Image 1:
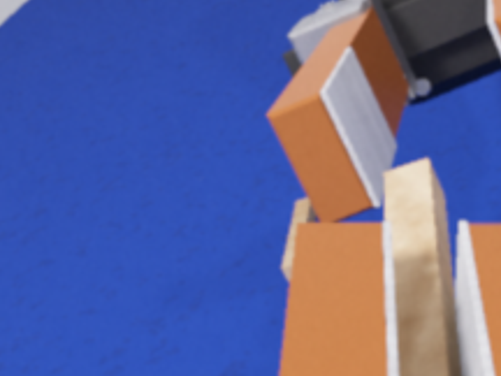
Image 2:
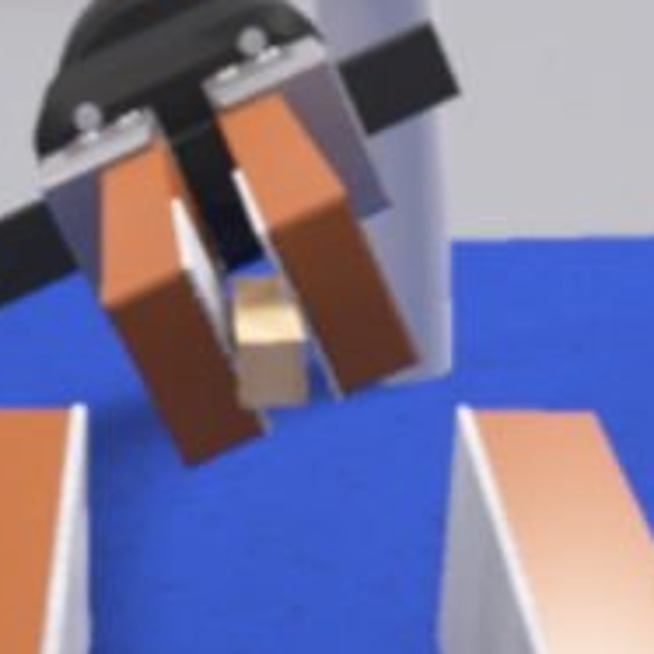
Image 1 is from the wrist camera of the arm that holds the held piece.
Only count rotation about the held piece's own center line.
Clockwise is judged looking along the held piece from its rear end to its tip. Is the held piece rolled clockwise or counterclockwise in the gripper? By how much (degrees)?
counterclockwise, 23 degrees
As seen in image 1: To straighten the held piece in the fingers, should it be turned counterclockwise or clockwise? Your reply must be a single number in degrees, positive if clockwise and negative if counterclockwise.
+23
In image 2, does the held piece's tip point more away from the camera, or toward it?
toward
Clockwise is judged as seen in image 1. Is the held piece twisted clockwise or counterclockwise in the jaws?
counterclockwise
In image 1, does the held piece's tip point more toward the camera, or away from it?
away
